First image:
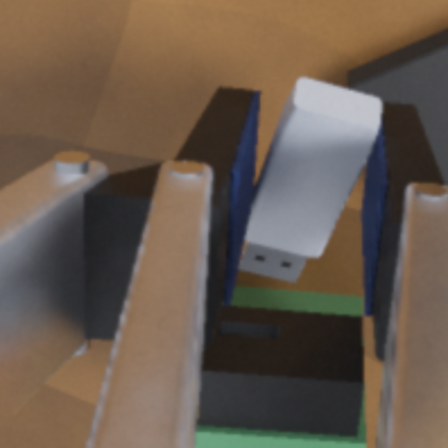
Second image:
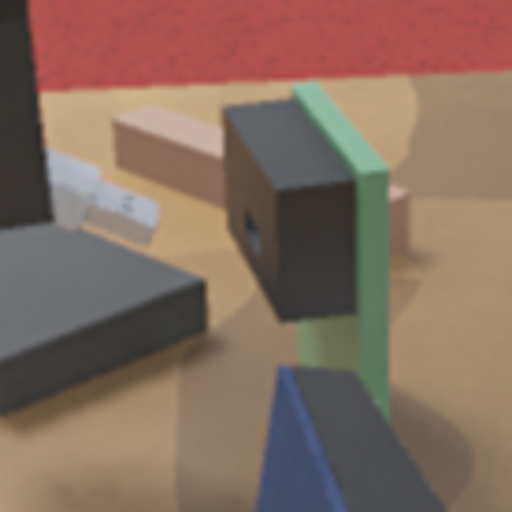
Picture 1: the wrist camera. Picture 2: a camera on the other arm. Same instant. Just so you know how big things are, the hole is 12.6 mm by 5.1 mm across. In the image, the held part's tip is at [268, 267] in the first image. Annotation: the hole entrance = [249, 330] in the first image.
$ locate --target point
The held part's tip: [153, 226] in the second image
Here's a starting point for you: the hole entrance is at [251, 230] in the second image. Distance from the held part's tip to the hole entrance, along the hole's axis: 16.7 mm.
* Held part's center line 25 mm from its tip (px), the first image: [299, 195]
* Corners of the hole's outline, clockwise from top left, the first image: [220, 321], [279, 325], [278, 339], [217, 334]
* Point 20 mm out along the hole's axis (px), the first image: [254, 247]
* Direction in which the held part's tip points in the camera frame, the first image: [-0.30, 0.61, 0.73]
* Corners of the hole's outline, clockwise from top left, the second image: [243, 204], [259, 230], [260, 257], [244, 231]
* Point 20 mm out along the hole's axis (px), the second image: [139, 244]
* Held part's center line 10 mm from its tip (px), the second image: [100, 205]
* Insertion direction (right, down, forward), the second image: [0.99, -0.13, 0.07]
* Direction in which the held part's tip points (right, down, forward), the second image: [0.93, 0.36, 0.10]
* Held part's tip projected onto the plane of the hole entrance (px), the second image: [247, 214]
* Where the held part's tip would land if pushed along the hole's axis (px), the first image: [263, 336]
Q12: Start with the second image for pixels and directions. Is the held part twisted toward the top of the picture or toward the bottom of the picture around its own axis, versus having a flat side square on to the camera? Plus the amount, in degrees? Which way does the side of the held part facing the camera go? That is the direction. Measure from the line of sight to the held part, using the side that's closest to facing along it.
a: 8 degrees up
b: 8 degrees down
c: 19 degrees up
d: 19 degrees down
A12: d
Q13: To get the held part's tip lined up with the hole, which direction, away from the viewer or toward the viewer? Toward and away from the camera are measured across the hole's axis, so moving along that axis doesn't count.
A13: Toward
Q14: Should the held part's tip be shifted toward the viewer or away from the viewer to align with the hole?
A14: Toward
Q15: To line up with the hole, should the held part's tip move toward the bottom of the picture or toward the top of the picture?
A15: Down
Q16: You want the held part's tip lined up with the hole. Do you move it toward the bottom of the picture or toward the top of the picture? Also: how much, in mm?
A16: 2.9 mm down
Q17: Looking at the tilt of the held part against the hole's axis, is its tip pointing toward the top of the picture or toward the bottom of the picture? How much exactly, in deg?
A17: 28 degrees down
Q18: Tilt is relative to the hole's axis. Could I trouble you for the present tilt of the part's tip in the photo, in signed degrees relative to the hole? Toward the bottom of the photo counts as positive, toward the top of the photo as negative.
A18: +28°
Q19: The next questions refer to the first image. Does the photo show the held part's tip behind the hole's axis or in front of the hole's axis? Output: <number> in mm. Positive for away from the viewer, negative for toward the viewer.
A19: -2.0
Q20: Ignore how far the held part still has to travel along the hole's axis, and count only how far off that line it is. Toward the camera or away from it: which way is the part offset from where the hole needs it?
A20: Toward
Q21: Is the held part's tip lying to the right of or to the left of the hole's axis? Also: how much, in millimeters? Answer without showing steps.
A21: 3.0 mm right
